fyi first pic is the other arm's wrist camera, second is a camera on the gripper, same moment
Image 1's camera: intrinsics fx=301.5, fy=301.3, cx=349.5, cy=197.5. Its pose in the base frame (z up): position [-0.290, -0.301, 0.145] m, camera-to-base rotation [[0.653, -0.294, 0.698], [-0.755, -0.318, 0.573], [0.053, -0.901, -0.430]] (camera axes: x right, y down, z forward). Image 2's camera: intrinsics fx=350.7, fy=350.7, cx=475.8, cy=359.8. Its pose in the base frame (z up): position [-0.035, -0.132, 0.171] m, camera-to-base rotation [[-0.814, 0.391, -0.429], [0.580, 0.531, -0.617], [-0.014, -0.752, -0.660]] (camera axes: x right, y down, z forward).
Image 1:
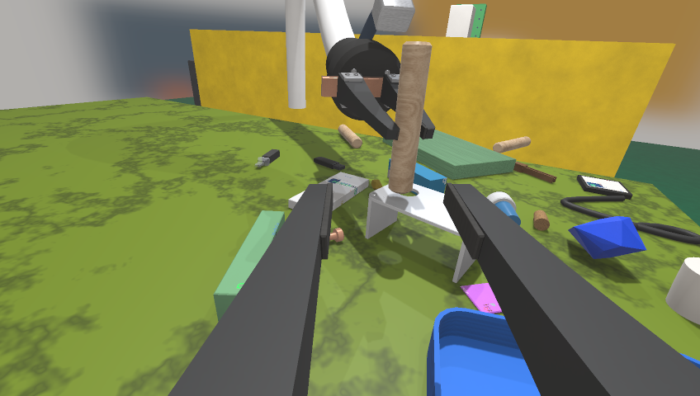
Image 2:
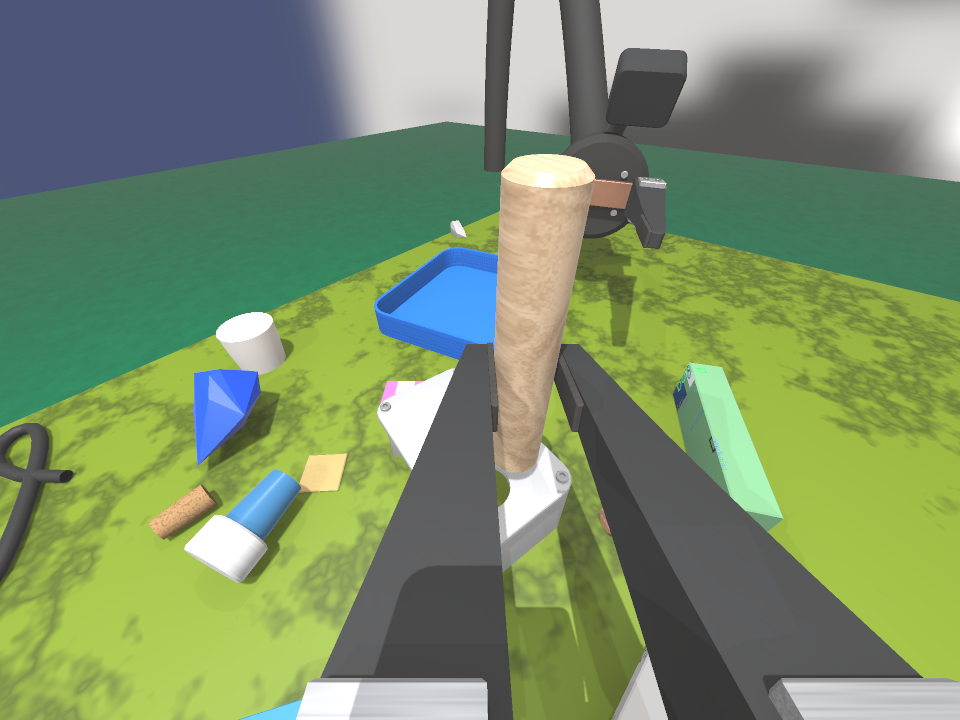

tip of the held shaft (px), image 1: (399, 190)
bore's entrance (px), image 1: (407, 191)
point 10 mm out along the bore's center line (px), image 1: (408, 180)
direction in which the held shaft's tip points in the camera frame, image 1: [-0.04, 0.91, 0.42]
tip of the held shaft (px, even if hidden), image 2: (513, 454)
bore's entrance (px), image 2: (485, 486)
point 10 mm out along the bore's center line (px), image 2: (485, 472)
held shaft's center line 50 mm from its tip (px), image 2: (524, 363)
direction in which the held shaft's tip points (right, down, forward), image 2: [0.00, 0.74, 0.67]
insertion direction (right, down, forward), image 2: [0.01, 0.75, 0.66]
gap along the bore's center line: 6.5 mm
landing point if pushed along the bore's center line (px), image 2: (512, 463)
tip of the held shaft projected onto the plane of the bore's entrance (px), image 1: (398, 197)
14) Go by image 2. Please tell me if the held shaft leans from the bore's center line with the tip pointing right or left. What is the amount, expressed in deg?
left, 1 deg
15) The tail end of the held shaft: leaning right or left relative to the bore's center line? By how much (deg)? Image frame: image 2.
right, 1 deg
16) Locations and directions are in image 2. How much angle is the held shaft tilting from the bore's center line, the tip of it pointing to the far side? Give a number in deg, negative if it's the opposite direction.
1
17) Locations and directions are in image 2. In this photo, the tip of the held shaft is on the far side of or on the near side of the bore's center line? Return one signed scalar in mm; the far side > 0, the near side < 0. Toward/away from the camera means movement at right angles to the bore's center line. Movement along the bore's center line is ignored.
11.3
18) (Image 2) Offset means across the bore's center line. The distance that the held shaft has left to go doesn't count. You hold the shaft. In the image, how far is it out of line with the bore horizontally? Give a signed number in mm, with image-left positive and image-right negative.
-10.6 mm
